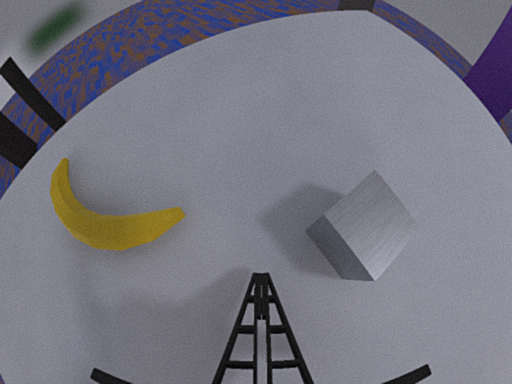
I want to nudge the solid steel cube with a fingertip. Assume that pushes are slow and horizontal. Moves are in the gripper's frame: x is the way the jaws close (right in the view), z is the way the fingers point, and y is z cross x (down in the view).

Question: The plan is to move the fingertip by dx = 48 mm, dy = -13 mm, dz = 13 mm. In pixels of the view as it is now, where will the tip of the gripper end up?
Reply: (338, 241)

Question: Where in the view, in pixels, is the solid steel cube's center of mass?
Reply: (359, 229)

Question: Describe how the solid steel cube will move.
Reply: It slides along with almost no turn.
